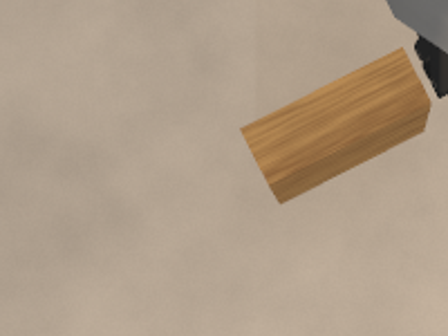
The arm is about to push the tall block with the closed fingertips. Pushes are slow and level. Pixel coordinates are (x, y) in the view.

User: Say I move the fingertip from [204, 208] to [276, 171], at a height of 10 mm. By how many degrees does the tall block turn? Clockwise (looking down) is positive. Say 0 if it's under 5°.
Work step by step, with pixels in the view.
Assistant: In the view, it goes mostly right.
The center of mass is at [337, 130]. Projected to the push's height, it's at [339, 139].
The push's line passes through the center of mass.
Pushing right, through the center of mass, slides it with almost no turn.
Answer: 0
